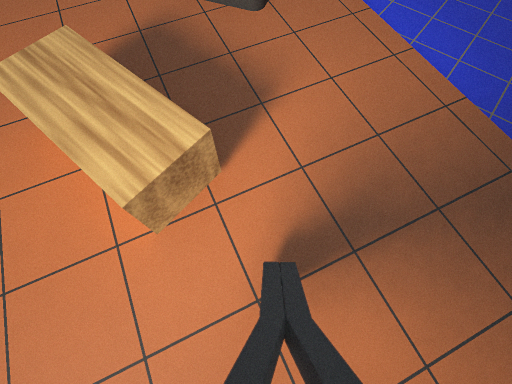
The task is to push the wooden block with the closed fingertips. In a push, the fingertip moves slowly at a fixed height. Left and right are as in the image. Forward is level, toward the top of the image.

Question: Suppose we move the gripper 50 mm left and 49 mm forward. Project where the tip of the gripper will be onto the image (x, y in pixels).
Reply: [184, 180]

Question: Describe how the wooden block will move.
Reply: It slides along with almost no turn.

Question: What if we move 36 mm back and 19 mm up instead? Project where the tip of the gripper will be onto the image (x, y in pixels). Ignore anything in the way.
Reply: [286, 376]

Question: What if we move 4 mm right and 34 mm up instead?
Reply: [298, 260]

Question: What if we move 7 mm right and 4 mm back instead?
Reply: [295, 282]

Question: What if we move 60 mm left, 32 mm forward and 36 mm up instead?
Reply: [131, 177]
